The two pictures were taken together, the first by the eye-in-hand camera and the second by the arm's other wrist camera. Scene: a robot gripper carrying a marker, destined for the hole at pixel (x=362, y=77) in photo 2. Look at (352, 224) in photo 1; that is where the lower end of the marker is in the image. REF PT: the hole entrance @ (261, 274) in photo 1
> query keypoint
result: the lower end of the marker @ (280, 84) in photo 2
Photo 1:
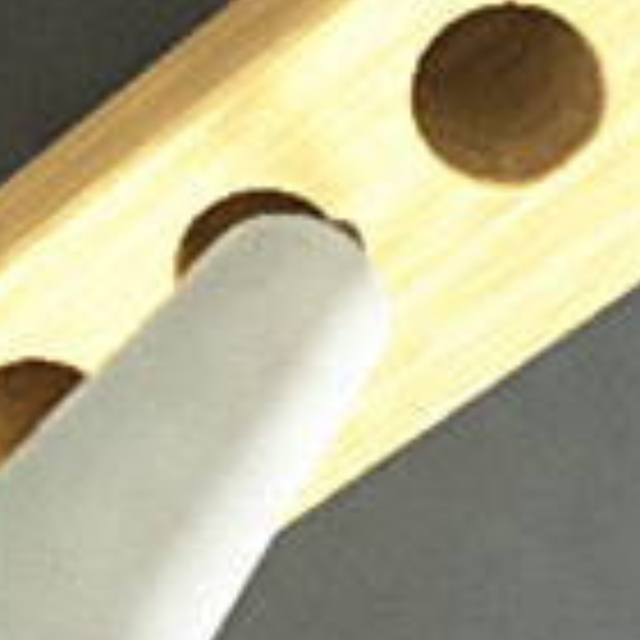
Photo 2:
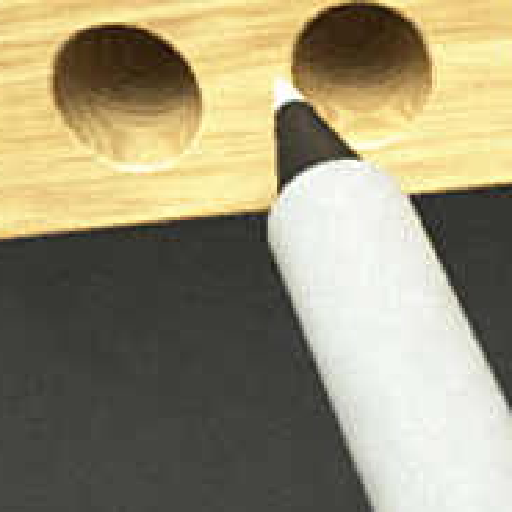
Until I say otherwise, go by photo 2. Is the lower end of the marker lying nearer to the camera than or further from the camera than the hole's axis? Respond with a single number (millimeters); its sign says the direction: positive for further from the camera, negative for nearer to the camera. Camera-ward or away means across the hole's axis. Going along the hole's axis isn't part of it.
0

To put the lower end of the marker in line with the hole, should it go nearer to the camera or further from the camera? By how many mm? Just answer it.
0 mm

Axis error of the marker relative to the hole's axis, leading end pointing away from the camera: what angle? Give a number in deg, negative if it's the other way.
-9

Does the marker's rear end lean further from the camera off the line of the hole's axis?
yes

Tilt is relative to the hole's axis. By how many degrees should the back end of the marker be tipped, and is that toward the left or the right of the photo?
12°, toward the left.
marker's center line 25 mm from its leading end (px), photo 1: (298, 296)
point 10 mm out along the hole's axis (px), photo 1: (263, 303)
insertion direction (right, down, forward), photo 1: [0.17, -0.26, 0.95]
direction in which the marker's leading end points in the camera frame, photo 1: [0.42, -0.25, 0.87]
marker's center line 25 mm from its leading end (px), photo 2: (332, 205)
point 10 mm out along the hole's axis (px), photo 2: (368, 113)
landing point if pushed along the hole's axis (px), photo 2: (279, 77)
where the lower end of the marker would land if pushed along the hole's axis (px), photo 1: (351, 219)

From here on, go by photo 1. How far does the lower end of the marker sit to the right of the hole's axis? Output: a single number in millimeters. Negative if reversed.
10

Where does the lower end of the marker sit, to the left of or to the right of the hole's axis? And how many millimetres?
10 mm right
